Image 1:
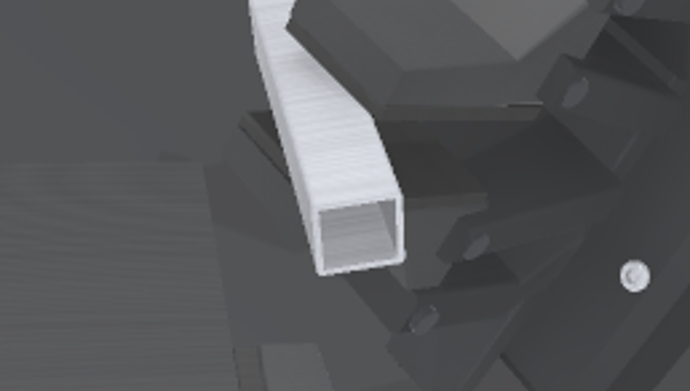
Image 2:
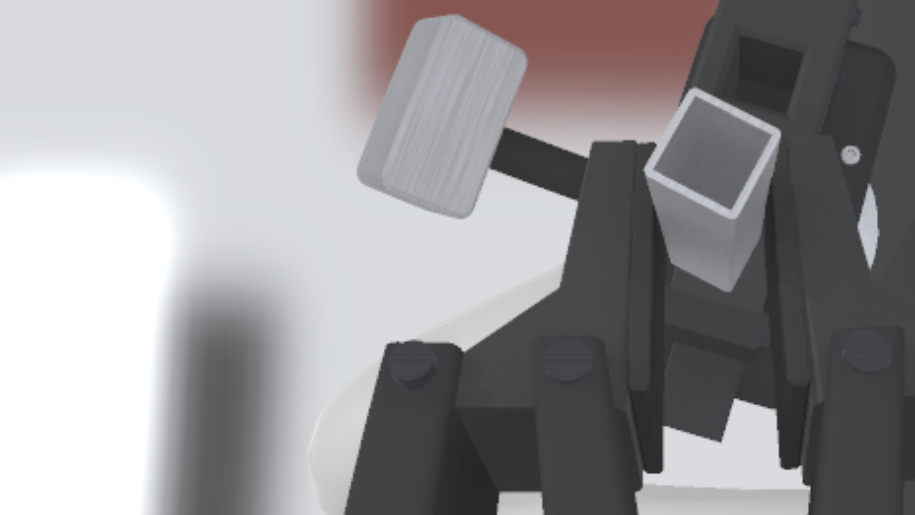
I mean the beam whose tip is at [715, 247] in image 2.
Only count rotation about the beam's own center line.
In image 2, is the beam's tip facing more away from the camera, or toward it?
away

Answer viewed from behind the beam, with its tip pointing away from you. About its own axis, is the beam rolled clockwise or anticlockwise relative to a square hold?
clockwise

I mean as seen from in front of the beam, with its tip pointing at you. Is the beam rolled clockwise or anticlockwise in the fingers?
anticlockwise
